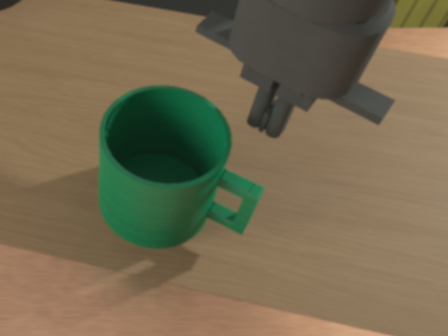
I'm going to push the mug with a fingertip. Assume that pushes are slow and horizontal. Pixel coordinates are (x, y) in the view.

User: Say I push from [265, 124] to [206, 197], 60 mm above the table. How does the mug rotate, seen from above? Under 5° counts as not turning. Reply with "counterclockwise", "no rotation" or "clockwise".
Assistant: clockwise
